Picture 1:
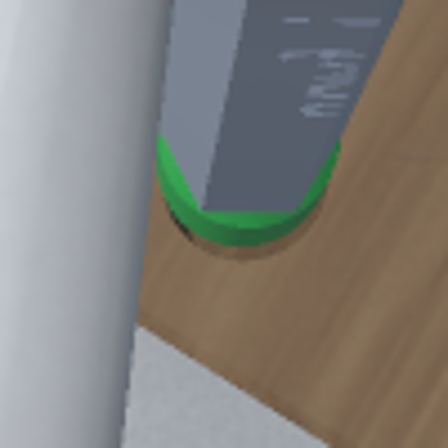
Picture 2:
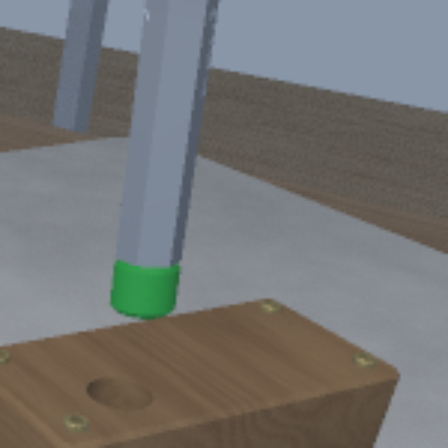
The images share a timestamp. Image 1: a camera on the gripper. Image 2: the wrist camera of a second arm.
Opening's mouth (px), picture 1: [245, 174]
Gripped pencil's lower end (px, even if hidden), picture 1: [242, 161]
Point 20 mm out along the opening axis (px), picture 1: [236, 145]
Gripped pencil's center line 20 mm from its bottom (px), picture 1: [263, 88]
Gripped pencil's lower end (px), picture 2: [141, 310]
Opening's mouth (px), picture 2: [119, 393]
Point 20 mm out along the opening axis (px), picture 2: [141, 289]
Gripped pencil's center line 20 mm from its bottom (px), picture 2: [157, 191]
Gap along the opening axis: 16.1 mm
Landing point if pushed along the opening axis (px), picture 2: [123, 394]
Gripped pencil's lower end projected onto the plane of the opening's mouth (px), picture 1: [249, 183]
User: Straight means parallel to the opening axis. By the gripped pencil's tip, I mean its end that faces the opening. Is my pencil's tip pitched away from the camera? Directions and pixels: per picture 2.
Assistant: No.
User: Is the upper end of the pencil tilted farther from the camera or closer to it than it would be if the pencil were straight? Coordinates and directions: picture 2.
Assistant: farther
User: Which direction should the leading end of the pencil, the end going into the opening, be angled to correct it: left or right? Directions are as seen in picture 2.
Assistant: left
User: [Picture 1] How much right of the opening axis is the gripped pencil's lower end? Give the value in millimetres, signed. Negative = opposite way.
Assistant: 0.3
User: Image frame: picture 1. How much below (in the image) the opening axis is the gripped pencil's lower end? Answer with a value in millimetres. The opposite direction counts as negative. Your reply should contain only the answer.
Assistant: 0.6
